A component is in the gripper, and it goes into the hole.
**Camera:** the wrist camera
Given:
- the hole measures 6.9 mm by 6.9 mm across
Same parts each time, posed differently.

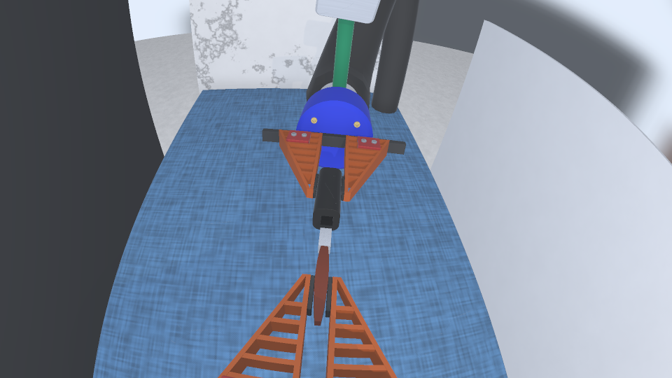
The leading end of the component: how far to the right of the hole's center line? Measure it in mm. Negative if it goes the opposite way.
0.0
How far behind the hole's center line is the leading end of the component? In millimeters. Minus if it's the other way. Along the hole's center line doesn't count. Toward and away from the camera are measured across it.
0.0
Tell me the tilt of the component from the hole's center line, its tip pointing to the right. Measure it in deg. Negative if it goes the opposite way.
0.0
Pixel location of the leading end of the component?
(325, 231)
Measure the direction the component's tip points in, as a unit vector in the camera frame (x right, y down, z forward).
[0.04, -0.60, 0.80]
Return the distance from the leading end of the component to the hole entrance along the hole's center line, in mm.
8.5

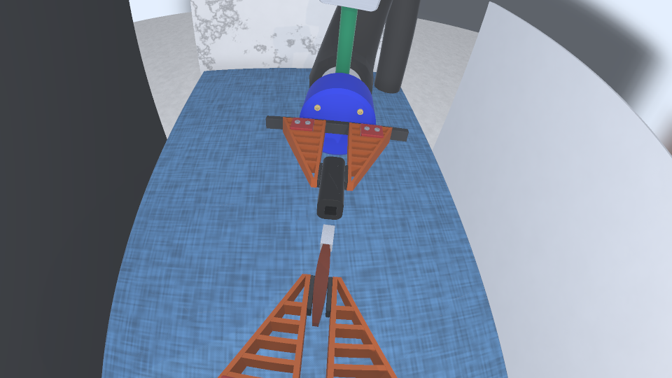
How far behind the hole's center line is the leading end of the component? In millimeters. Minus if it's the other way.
-3.1
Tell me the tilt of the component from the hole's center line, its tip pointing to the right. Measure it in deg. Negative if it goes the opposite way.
+2.5
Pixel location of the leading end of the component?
(328, 228)
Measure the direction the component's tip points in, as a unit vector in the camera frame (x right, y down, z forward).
[0.09, -0.66, 0.74]
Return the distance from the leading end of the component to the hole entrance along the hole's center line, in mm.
15.9

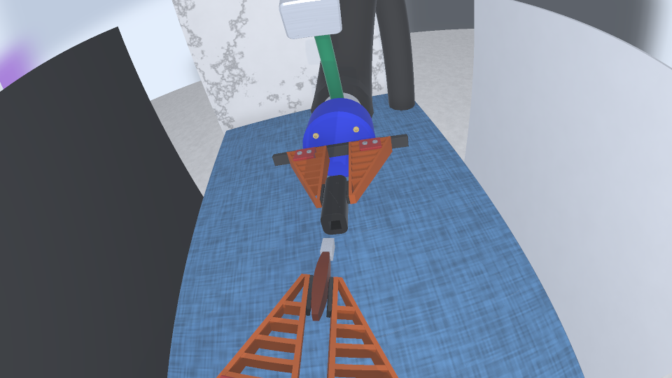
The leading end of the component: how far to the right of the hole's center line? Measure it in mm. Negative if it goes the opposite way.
-2.6
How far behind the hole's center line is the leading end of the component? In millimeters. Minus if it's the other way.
-1.3
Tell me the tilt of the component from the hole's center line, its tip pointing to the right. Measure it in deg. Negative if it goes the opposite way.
+2.9
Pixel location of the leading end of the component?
(329, 242)
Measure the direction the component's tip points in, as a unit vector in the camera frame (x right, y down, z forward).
[0.08, -0.41, 0.91]
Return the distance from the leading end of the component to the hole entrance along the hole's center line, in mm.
15.5
